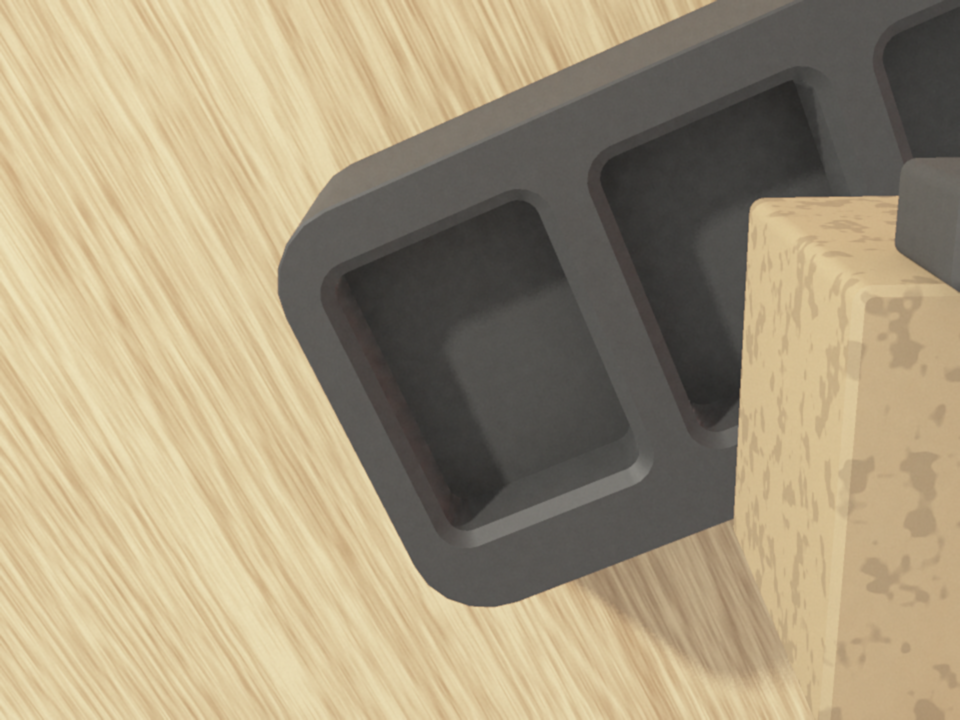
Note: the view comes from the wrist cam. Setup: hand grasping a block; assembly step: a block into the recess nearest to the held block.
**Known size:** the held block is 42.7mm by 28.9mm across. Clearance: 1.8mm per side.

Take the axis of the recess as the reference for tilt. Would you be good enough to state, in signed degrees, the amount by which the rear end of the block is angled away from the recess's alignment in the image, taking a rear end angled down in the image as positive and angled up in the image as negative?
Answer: -2°
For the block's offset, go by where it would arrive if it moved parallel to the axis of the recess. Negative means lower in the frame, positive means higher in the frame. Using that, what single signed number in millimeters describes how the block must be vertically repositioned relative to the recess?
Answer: +4.1 mm
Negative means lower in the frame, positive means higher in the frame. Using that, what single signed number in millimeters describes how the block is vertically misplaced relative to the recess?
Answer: -4.1 mm
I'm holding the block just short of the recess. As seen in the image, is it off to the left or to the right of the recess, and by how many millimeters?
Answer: To the right, 5.2 mm
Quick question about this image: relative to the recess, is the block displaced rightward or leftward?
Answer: It's displaced rightward.
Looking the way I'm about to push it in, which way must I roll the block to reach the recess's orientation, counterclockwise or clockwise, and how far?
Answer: Counterclockwise, 23°.
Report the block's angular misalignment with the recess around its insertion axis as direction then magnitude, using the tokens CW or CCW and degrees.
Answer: CW 23
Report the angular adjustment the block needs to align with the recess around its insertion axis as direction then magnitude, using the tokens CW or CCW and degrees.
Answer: CCW 23
